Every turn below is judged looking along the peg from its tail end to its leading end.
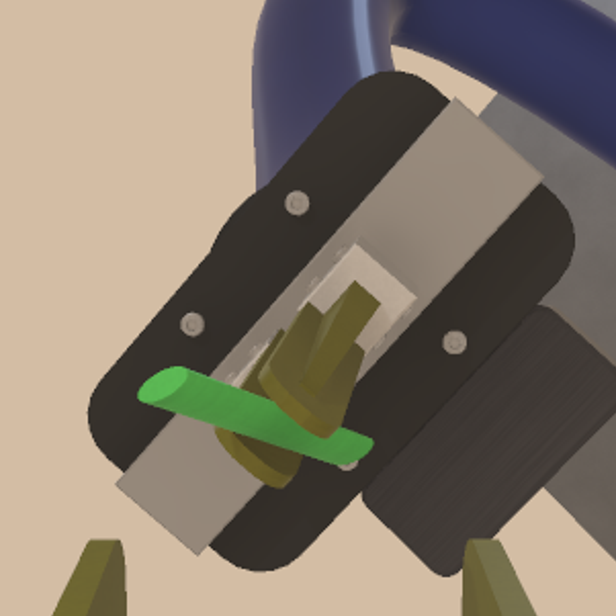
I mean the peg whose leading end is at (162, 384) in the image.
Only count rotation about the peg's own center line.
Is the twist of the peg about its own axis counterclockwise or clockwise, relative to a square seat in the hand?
Counterclockwise
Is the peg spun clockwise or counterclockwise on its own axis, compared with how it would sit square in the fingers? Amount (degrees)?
Counterclockwise, 23°
